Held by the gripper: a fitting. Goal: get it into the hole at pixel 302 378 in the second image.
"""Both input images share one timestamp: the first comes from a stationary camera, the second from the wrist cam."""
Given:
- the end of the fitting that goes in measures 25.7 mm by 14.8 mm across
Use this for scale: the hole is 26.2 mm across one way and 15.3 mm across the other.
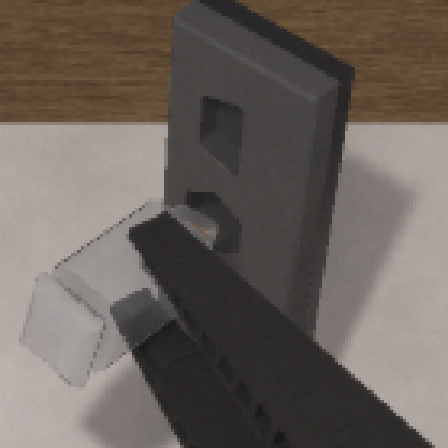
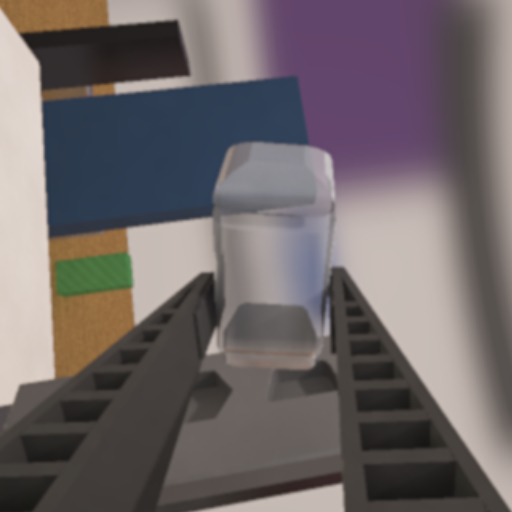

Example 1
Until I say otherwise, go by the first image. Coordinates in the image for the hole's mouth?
x=220, y=132
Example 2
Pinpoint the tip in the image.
x=190, y=239
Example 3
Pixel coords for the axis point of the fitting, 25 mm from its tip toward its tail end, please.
x=135, y=279
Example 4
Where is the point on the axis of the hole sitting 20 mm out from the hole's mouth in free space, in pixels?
x=176, y=168
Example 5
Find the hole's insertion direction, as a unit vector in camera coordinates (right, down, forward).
[0.67, -0.63, 0.39]
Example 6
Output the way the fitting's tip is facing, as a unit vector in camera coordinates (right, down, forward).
[0.67, -0.56, 0.50]
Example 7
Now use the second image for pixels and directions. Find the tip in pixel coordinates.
x=270, y=350
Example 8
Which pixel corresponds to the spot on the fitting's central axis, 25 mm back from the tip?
x=273, y=283
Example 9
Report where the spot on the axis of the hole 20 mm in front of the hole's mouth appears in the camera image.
x=298, y=337
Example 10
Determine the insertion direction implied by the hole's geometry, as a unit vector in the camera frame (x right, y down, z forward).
[0.04, 0.81, 0.58]
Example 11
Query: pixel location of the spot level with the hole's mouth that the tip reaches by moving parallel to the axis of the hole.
x=279, y=418
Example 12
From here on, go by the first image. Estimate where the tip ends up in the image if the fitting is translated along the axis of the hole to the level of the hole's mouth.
x=258, y=181
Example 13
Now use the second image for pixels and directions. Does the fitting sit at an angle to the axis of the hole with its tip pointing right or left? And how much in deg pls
7 deg left
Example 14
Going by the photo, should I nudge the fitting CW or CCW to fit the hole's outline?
Nudge it 9° CCW.
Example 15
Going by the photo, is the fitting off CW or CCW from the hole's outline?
It's off 9° CW.
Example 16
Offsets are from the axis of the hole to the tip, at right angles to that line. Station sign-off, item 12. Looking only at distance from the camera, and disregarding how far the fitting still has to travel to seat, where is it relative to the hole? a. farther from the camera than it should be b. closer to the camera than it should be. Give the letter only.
b
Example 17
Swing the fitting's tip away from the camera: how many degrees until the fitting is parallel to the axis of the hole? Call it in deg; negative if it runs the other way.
1
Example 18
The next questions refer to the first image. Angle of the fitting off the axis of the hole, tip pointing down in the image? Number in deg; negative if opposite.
4
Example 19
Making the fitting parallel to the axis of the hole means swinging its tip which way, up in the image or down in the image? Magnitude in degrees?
4 deg up
